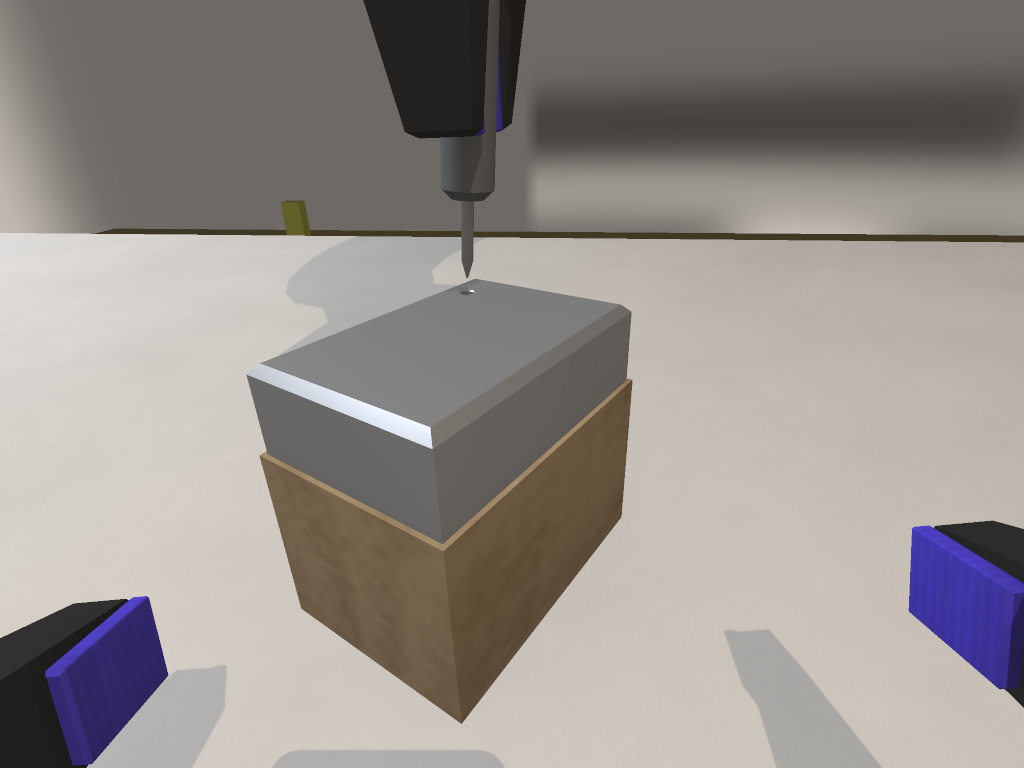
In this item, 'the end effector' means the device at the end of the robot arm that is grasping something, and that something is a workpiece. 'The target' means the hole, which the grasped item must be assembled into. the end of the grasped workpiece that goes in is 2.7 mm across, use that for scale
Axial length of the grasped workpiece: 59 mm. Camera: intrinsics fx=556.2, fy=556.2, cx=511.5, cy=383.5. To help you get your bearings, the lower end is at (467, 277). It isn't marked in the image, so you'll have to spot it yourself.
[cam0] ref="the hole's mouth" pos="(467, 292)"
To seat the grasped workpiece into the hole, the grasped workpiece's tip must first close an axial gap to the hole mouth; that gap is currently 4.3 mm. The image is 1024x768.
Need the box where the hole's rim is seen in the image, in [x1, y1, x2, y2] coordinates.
[460, 290, 474, 294]

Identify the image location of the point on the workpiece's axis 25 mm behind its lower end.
(468, 158)

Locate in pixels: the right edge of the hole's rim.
(474, 292)

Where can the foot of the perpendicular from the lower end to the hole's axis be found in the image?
(466, 274)

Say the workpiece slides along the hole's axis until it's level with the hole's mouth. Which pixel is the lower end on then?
(468, 296)

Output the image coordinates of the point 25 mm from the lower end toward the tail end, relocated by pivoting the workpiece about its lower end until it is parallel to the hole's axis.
(459, 158)

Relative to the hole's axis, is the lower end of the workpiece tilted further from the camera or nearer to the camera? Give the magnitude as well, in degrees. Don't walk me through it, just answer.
0°

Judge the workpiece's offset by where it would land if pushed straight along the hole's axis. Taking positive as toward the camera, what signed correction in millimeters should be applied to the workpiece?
-3.0 mm

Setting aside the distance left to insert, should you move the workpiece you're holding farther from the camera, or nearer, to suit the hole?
Farther

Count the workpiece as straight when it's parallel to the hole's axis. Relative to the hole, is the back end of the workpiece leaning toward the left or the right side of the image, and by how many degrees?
Toward the right side, 4 degrees

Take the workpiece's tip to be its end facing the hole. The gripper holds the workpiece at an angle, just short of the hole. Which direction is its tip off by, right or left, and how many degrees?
Left, 4 degrees
